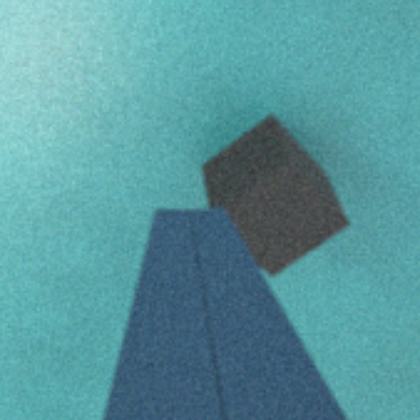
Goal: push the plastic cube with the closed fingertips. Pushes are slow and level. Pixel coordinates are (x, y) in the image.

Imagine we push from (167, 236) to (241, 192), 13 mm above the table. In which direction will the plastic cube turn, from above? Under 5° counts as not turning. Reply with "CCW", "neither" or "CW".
CW
